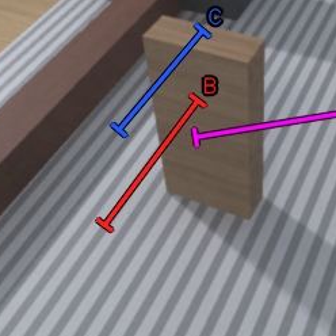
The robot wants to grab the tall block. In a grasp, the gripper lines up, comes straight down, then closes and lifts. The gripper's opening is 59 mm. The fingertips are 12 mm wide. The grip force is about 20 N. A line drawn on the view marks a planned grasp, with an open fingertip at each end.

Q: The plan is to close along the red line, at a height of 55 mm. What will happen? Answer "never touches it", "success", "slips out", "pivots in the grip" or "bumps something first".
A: bumps something first
